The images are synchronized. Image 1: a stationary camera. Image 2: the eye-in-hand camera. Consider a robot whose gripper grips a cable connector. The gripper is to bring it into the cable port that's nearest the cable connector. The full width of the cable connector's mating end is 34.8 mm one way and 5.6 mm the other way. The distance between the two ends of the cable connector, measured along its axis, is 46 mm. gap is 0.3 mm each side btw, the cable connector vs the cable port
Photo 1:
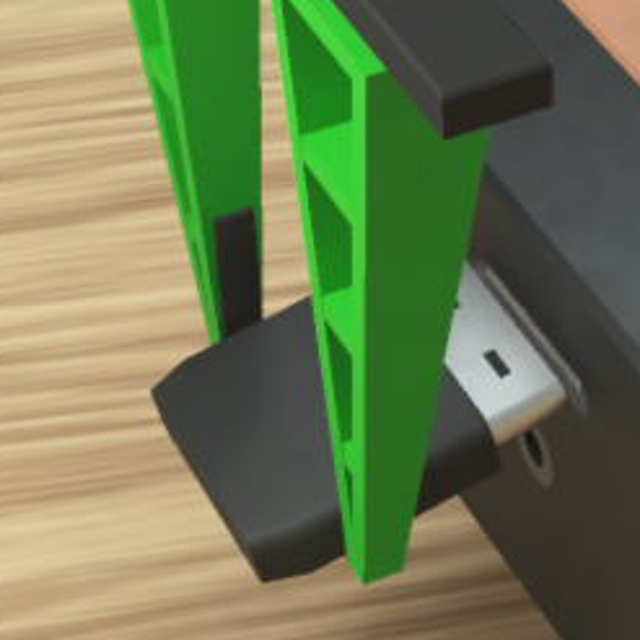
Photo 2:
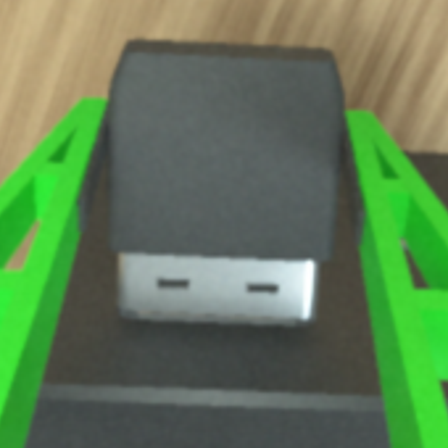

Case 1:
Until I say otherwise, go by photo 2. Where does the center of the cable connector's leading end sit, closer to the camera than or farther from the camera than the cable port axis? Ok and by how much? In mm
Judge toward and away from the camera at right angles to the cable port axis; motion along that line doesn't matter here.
2 mm closer
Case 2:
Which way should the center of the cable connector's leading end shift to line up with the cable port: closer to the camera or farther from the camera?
Farther
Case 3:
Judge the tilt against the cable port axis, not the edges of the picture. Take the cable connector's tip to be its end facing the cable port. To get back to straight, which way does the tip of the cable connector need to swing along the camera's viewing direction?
Away from the camera
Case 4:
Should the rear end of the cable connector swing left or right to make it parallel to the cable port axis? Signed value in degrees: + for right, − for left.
0
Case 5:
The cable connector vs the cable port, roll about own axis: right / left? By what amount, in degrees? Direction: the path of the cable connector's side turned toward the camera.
1° left
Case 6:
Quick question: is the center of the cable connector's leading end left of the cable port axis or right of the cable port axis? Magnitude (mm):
0 mm
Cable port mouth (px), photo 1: (527, 330)
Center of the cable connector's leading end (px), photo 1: (511, 325)
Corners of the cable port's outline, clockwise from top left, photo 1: (469, 241), (586, 388), (588, 423), (471, 275)
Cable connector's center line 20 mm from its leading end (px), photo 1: (381, 393)
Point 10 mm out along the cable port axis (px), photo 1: (461, 354)
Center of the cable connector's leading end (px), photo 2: (216, 306)
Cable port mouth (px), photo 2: (217, 309)
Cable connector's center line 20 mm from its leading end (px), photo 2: (221, 199)
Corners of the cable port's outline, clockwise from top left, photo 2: (120, 293), (313, 301), (316, 326), (116, 318)
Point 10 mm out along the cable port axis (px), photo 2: (219, 263)
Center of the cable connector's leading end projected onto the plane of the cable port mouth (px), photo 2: (216, 317)
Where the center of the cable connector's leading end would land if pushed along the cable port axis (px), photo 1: (527, 319)
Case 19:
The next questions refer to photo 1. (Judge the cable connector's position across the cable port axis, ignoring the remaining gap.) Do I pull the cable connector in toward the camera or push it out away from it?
Push it out away from the camera, 1 mm.
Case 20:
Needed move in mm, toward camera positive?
-1 mm
